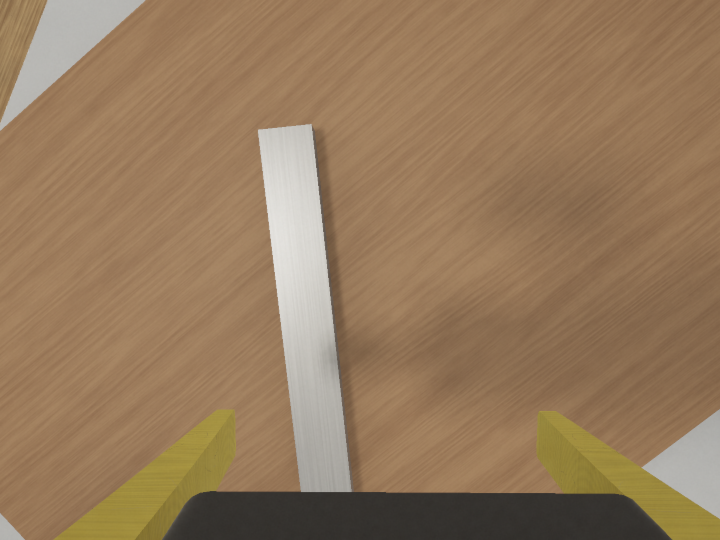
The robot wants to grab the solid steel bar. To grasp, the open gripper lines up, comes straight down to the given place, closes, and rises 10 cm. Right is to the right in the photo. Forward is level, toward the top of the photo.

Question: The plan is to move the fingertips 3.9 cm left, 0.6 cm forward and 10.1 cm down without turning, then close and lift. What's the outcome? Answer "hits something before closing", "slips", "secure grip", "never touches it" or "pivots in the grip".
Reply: secure grip

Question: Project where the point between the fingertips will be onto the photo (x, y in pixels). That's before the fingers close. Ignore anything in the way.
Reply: (305, 340)

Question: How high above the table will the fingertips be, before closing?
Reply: 0.5 cm

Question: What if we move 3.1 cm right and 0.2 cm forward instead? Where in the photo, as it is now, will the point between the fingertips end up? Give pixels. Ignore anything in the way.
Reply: (480, 425)

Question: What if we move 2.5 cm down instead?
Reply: (382, 403)

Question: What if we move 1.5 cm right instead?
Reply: (433, 432)
